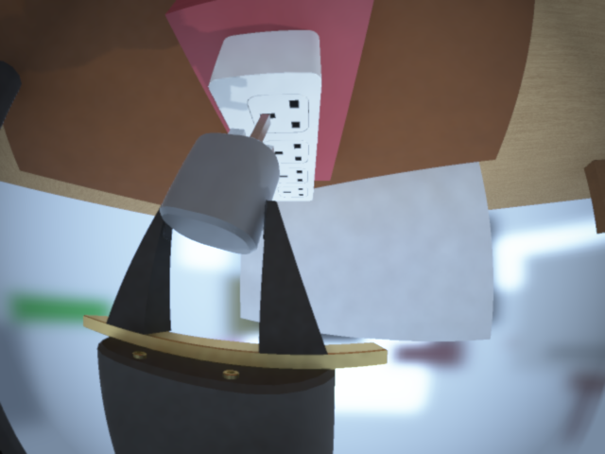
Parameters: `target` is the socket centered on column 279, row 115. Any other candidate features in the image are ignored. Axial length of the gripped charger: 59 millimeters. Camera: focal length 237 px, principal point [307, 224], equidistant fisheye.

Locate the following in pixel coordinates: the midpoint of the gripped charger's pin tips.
[251, 132]

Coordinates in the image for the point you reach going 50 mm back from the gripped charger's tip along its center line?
[213, 215]

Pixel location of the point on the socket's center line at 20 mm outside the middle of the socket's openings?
[278, 142]

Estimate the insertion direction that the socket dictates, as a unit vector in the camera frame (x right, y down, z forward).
[0.00, -0.98, 0.18]

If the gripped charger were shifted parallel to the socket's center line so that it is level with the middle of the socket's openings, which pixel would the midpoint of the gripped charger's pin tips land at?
[256, 99]

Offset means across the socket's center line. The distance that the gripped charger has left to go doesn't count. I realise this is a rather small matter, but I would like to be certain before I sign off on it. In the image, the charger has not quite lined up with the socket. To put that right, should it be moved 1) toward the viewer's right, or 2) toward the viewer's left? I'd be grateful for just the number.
1

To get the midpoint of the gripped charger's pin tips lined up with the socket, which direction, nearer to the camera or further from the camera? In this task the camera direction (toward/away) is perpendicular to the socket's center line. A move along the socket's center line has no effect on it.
Further

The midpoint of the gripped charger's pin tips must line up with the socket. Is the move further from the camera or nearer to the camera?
Further

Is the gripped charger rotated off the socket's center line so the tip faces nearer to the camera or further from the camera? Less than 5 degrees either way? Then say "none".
Further

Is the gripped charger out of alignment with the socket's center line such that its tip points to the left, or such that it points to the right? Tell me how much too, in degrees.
Right, 15 degrees

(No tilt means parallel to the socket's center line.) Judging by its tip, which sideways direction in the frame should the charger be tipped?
Left

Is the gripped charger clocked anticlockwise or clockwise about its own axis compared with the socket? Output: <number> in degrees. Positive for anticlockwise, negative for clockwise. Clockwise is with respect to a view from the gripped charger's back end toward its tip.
0

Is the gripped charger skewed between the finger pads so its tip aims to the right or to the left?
Right
